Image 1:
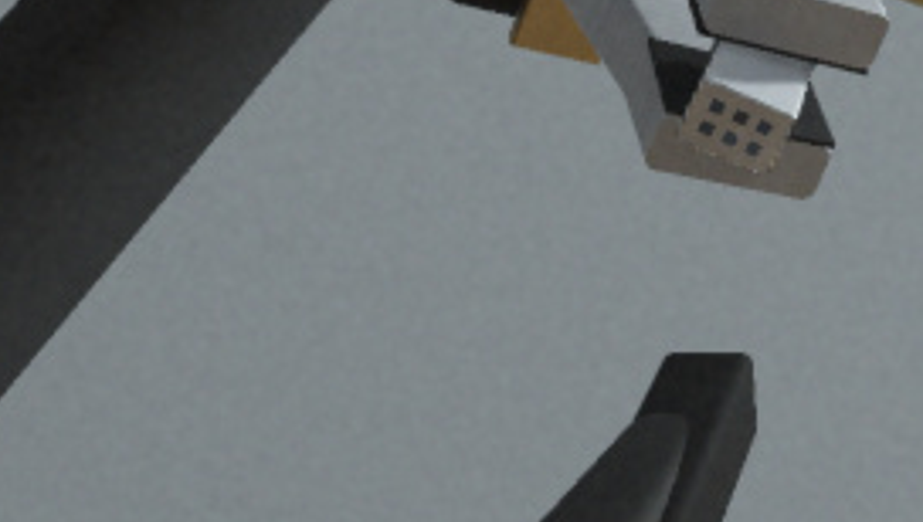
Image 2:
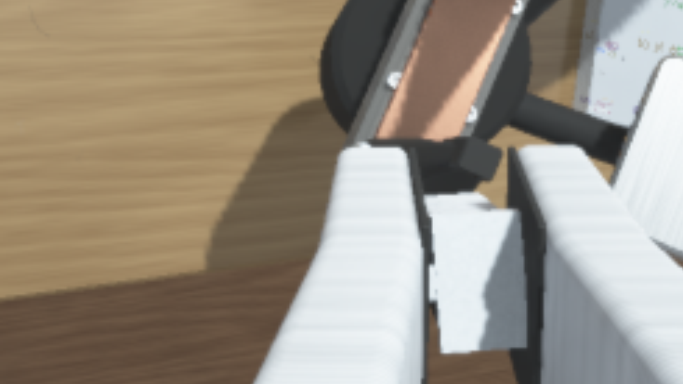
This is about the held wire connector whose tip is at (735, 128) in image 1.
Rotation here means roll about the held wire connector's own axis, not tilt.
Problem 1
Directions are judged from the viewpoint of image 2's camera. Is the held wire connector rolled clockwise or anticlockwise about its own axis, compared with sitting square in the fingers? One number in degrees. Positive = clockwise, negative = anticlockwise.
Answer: -3
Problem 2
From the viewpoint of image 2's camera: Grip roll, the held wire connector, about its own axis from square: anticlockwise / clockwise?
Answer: Anticlockwise
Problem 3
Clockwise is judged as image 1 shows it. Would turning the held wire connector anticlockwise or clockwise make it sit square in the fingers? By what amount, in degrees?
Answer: 3° anticlockwise
